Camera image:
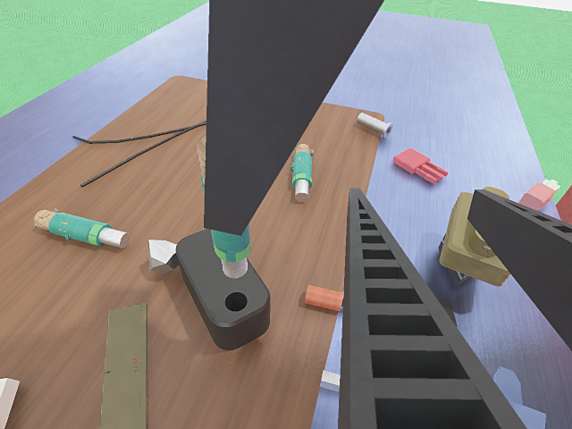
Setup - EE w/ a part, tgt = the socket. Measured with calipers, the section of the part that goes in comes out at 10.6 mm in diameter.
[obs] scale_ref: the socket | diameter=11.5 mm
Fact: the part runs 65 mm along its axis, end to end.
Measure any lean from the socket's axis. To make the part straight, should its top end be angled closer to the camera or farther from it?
It should be angled farther from the camera.
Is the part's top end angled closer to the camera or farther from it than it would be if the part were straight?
It's angled closer to the camera.
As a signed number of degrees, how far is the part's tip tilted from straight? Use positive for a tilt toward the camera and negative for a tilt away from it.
-3°
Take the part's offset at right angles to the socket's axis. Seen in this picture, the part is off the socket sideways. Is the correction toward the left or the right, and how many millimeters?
Toward the left, 1 mm
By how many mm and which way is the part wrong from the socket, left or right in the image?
1 mm right
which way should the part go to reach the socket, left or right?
left
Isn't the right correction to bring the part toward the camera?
No
